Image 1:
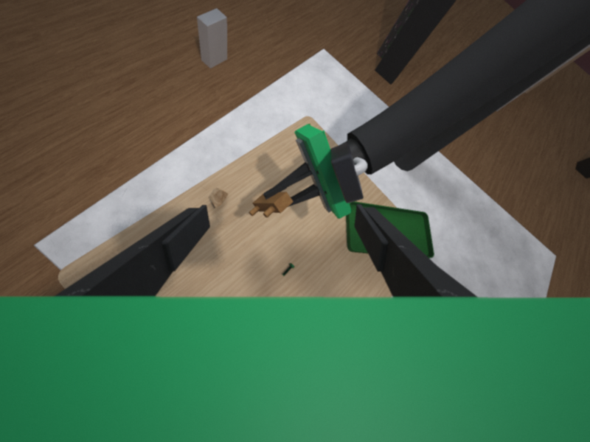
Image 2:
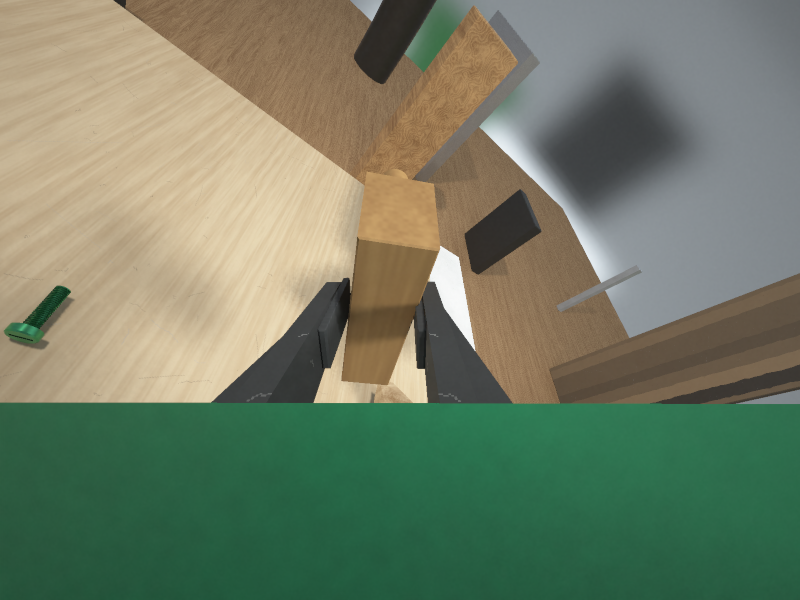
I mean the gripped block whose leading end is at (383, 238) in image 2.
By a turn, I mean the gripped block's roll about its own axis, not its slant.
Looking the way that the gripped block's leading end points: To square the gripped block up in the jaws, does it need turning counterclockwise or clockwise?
Counterclockwise

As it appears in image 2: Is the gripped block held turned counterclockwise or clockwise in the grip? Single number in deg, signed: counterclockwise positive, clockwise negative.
-11.4
